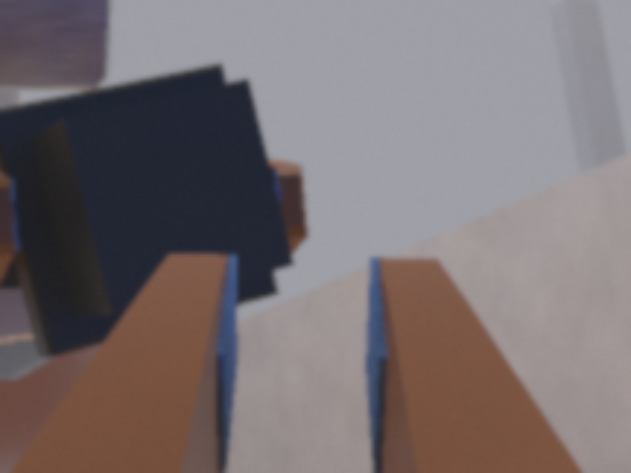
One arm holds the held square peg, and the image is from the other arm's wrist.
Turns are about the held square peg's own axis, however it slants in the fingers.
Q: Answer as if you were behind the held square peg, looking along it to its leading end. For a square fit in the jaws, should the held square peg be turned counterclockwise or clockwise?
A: Counterclockwise
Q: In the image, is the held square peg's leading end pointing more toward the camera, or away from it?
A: Toward
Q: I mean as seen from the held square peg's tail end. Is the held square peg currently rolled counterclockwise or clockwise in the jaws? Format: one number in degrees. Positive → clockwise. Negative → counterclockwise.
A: 11
